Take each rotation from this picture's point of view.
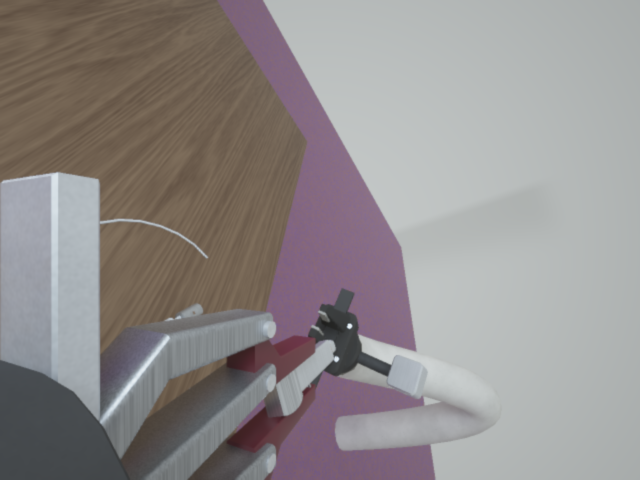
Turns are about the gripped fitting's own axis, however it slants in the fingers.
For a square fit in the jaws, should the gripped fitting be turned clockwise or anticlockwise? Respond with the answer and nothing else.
clockwise

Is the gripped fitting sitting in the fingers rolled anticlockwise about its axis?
yes
